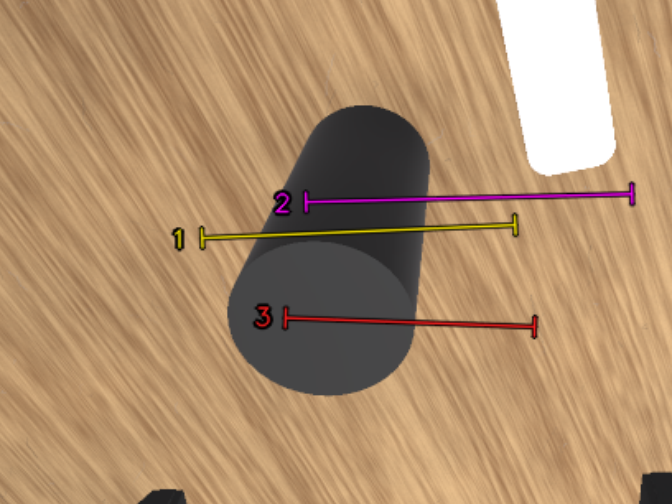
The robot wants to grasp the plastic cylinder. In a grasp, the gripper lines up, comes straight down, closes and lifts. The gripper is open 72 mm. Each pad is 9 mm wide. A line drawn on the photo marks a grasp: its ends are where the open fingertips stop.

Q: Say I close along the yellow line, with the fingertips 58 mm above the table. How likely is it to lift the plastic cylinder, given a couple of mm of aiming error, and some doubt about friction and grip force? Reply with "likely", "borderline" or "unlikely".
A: likely
